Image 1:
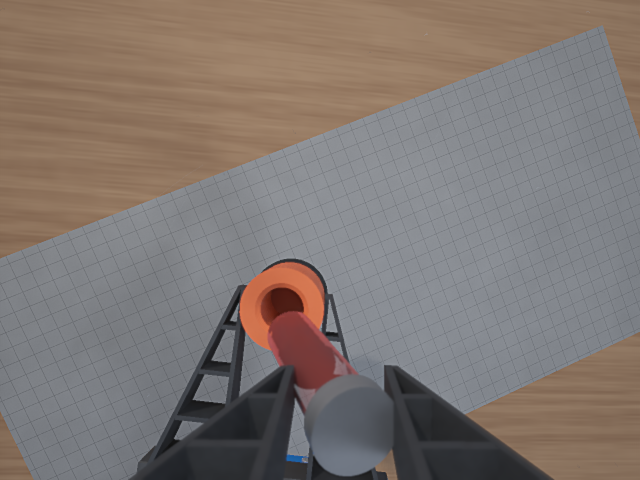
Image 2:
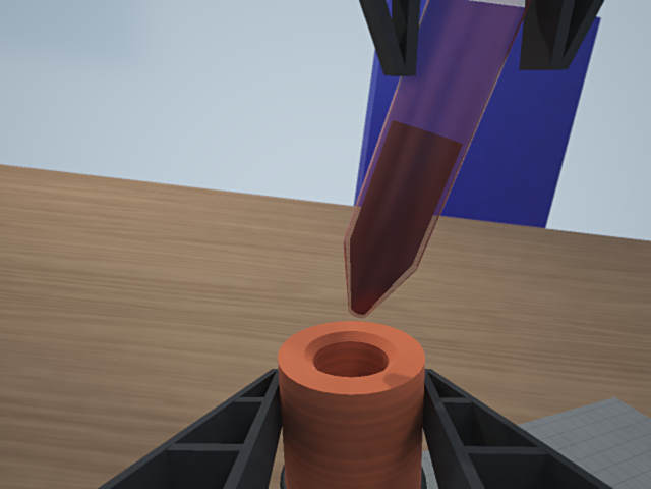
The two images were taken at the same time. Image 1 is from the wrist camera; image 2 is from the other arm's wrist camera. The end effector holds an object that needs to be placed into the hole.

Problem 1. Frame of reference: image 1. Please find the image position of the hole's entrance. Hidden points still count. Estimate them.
[281, 309]
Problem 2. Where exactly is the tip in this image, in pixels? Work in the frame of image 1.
[282, 320]
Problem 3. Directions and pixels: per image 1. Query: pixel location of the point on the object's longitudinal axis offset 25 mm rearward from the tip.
[297, 344]
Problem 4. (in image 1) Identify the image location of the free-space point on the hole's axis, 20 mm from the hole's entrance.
[275, 319]
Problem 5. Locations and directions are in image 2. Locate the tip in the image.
[357, 313]
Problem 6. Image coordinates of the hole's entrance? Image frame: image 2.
[350, 351]
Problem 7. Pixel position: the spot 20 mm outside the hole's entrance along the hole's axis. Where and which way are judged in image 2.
[349, 273]
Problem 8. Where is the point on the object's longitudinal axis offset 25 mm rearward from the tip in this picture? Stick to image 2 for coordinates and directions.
[395, 213]
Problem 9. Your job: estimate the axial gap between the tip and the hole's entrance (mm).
11.1
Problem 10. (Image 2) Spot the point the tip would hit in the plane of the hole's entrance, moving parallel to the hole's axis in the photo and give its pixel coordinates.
[357, 356]
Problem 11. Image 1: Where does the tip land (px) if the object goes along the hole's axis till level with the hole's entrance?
[285, 315]
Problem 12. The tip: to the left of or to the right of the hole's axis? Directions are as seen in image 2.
Right
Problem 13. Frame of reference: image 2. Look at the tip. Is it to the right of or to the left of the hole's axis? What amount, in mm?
1.7 mm right
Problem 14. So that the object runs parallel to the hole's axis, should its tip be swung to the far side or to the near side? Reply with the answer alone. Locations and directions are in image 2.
Near side
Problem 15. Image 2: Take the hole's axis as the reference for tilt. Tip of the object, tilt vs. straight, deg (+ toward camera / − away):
-5°
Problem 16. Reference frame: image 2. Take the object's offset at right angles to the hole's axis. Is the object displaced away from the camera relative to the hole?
No
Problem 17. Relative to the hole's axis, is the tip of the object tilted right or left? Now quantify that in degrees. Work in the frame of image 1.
19 degrees left
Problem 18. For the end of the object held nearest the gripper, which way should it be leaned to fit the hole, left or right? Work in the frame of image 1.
left
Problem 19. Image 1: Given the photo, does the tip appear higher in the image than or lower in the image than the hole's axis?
Lower
